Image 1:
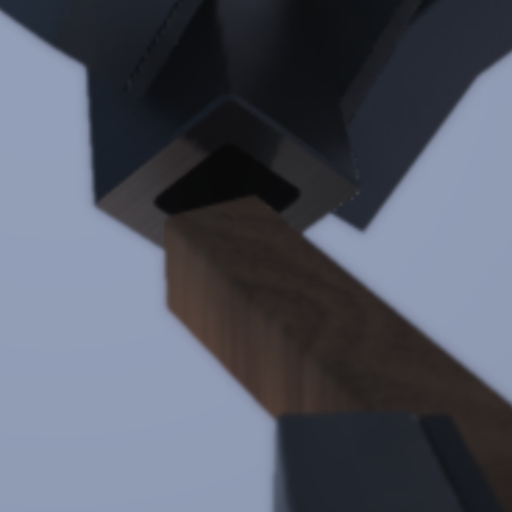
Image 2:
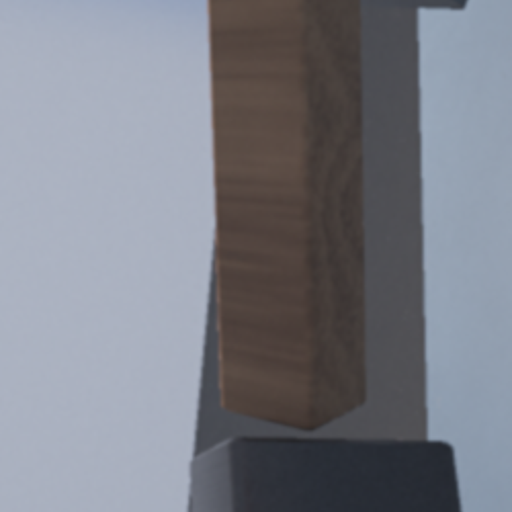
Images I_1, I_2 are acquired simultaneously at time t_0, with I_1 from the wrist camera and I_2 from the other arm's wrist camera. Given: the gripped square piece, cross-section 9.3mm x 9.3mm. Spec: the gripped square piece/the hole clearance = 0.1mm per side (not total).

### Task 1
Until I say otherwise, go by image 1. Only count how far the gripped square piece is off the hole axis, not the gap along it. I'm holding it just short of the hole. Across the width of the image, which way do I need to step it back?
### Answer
To the right.
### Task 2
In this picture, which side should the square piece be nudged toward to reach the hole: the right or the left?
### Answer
It should be nudged toward the right.
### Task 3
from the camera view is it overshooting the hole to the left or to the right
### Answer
to the left
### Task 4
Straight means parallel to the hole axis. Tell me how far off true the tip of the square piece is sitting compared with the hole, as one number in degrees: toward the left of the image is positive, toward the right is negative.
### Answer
25°
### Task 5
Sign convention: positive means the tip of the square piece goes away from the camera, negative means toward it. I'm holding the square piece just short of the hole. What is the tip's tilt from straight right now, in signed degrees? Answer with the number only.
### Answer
15
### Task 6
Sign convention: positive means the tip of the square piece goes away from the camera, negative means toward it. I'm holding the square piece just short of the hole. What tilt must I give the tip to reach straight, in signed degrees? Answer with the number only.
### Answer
-15
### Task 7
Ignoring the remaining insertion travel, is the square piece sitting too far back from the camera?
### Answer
Yes.
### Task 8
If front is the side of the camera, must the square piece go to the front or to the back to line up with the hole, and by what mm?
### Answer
To the front, 2.0 mm.
